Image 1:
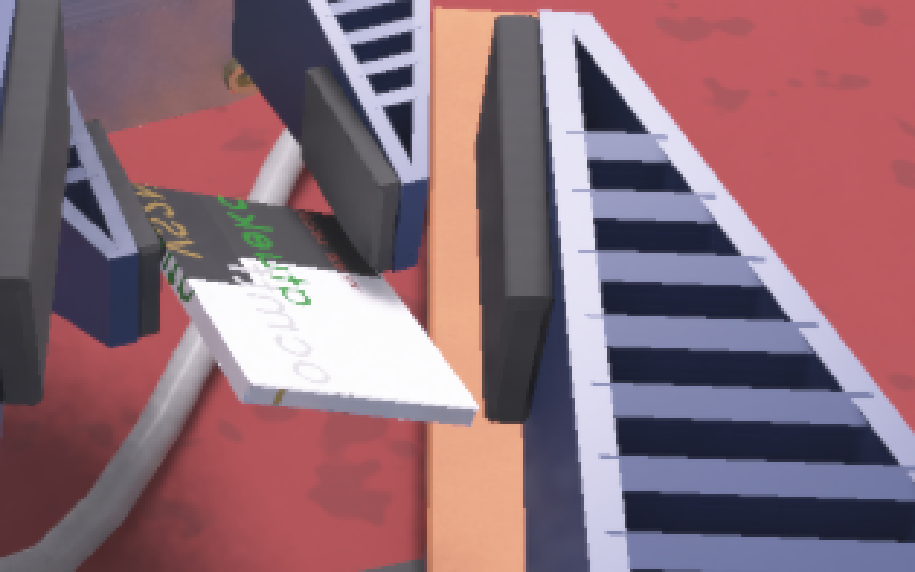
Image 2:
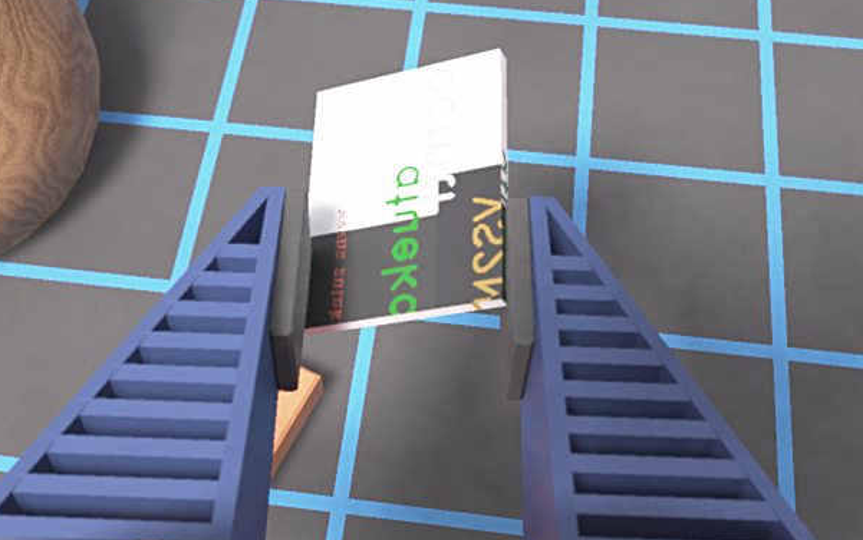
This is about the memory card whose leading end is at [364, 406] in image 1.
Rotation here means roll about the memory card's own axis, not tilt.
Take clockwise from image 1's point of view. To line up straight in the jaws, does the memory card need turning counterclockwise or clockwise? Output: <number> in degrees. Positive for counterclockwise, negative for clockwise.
25
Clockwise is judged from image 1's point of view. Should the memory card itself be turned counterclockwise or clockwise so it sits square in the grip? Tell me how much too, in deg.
Counterclockwise, 25°
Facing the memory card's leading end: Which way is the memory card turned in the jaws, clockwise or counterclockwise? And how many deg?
Clockwise, 25°
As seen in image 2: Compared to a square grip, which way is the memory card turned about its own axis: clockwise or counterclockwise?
Counterclockwise
